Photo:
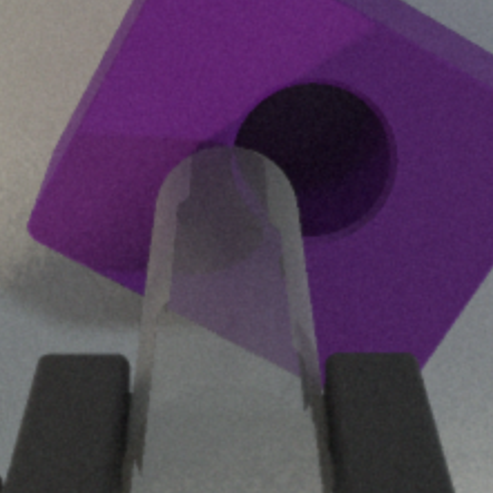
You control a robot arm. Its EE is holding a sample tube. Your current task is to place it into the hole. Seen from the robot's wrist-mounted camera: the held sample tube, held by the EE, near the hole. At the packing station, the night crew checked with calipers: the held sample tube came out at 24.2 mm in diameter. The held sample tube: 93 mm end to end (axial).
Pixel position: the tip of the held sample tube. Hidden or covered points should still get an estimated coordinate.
[226, 212]

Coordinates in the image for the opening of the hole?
[311, 163]

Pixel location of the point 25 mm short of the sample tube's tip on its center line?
[226, 265]

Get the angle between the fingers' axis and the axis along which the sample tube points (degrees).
0°

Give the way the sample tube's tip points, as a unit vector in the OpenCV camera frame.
[0.01, -0.45, 0.89]

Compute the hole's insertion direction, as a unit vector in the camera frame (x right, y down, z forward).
[0.01, -0.45, 0.89]

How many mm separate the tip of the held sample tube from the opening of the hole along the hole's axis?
2.0 mm

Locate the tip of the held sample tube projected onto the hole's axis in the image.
[311, 167]

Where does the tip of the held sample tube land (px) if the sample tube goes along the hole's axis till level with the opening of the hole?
[226, 209]

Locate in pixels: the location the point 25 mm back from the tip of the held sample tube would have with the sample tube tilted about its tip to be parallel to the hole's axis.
[226, 265]

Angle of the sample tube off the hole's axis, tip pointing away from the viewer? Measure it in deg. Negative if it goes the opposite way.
0

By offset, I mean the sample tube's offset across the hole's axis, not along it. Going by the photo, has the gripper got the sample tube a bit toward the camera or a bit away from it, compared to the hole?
A bit away from the camera, 6.6 mm.

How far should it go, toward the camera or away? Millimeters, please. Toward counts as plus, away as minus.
+6.6 mm
